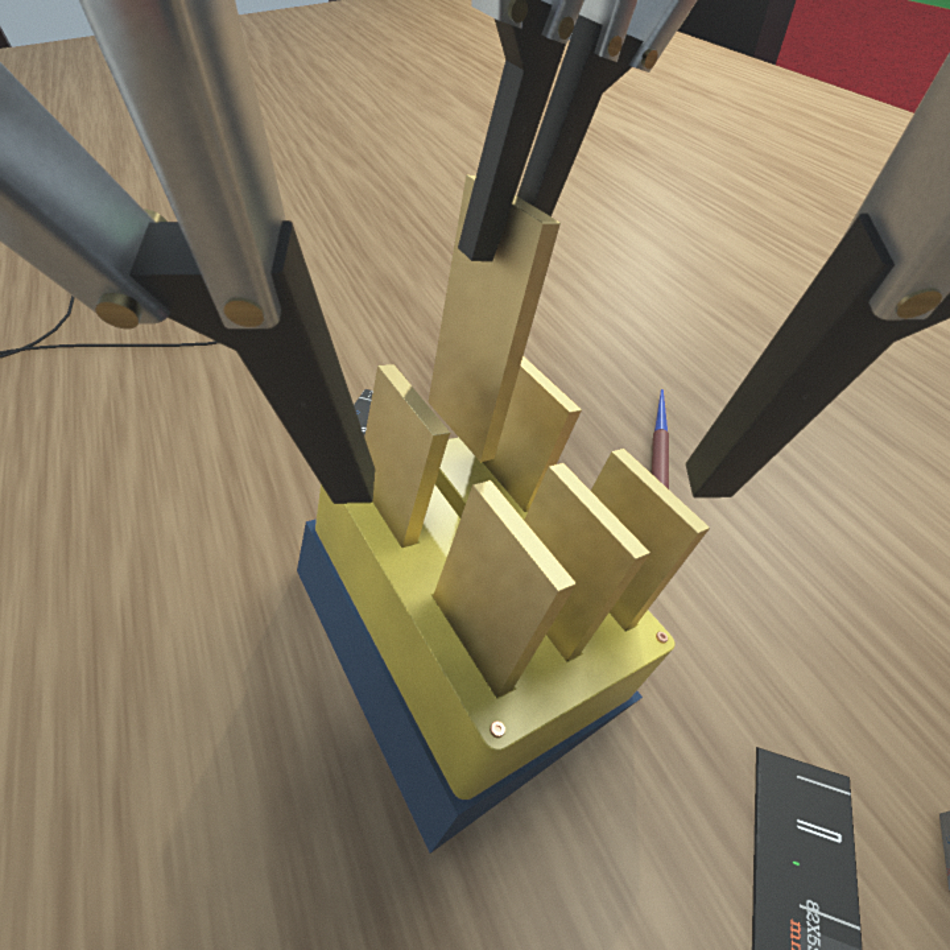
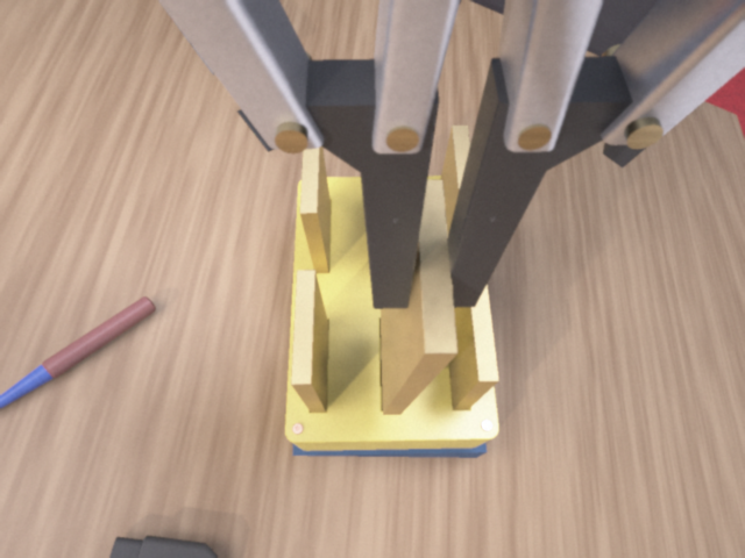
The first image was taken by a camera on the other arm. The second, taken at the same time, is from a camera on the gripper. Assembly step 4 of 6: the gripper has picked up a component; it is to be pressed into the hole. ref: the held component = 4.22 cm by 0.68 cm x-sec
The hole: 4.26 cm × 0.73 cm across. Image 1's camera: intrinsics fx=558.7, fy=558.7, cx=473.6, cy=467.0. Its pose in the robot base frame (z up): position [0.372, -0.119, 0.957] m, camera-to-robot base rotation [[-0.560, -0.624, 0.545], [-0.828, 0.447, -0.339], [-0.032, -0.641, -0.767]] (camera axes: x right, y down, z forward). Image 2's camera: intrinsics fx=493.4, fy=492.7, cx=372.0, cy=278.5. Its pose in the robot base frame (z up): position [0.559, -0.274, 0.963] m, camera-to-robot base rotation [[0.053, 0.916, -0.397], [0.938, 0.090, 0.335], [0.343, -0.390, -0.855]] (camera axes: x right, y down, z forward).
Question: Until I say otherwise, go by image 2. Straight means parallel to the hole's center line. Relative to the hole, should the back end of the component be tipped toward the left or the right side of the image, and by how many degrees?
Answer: Toward the left side, 4.3 degrees

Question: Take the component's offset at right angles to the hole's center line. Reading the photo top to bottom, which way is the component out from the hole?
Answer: Toward the bottom

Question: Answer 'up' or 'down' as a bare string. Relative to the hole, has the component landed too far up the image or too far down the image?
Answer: down
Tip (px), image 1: [459, 429]
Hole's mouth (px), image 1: [449, 492]
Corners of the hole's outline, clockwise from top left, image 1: [419, 463], [433, 460], [482, 523], [468, 528]
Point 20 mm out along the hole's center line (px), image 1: [460, 458]
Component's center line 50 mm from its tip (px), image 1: [483, 319]
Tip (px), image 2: [390, 359]
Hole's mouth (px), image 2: [388, 362]
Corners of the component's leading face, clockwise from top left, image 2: [380, 308], [396, 308], [400, 414], [382, 414]
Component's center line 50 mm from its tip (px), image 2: [408, 319]
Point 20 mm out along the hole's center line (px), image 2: [389, 350]
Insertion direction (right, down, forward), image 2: [0.00, 0.41, 0.91]
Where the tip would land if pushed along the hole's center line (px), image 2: [387, 377]
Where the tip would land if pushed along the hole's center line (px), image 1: [443, 482]

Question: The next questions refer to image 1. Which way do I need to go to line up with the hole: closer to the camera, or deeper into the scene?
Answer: Closer to the camera.

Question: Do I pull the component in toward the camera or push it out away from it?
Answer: Pull it in toward the camera, 5.1 mm.
